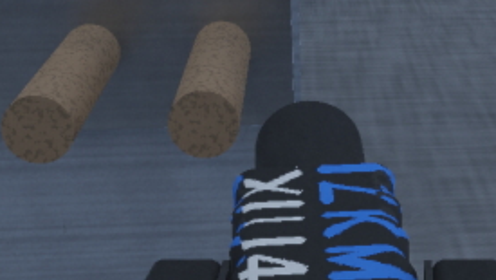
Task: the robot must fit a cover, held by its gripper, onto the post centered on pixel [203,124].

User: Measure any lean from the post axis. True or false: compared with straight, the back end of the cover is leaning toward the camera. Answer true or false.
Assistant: false
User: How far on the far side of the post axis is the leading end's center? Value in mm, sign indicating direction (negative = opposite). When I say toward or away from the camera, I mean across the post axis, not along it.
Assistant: 1.6
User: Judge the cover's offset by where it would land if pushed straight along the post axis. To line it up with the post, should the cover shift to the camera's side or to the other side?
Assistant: the camera's side
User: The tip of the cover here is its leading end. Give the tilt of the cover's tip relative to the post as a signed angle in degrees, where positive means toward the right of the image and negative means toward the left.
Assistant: -2°
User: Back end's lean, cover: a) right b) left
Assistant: a
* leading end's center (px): x=308, y=149
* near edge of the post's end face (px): x=206, y=91
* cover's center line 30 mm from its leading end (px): x=317, y=250
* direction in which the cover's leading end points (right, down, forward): [-0.10, -0.40, 0.91]
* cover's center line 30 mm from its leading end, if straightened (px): x=312, y=227
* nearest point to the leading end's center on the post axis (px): x=202, y=128
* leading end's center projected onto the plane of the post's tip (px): x=308, y=144
